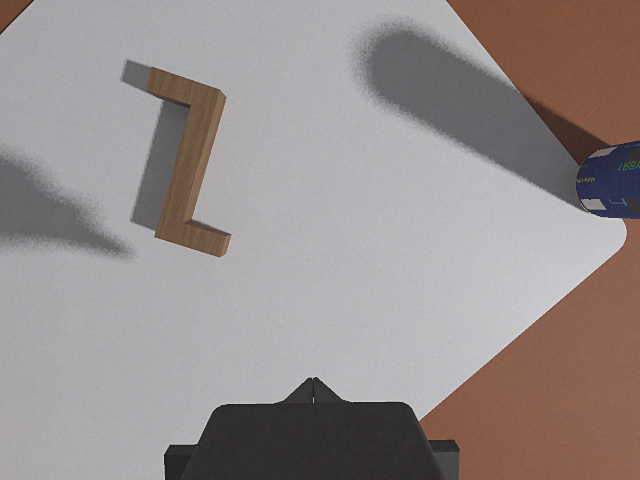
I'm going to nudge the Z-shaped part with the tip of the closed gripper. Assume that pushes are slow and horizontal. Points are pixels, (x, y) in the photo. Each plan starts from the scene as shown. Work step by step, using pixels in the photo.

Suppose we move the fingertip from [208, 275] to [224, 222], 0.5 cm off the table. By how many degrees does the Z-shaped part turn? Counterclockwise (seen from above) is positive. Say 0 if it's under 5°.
Center of mass: [191, 166]
Looking along the push, its line passes 3.3 cm right of the center of mass.
Pushing on the right turns it counterclockwise.
Answer: 13

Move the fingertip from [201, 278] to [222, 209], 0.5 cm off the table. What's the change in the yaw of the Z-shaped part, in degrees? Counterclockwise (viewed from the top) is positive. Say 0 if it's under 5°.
Center of mass: [191, 166]
Looking along the push, its line passes 2.9 cm right of the center of mass.
Pushing on the right turns it counterclockwise.
Answer: 16

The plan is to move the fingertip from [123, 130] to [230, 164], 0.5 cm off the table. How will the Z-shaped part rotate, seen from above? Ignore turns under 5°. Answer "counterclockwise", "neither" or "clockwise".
Center of mass: [191, 166]
Looking along the push, its line passes 1.0 cm left of the center of mass.
Pushing on the left turns it clockwise.
Answer: clockwise
